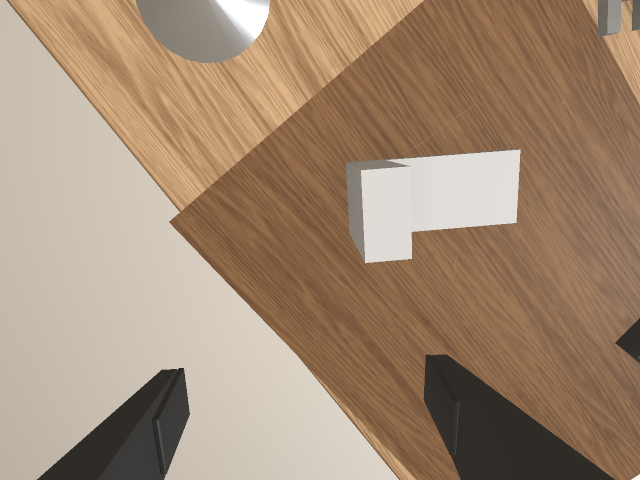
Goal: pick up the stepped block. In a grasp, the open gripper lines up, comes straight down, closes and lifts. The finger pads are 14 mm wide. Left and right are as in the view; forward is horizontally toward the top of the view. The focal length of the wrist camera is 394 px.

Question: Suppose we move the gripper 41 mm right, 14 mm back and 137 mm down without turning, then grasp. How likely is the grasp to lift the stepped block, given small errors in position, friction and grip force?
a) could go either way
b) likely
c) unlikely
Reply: c
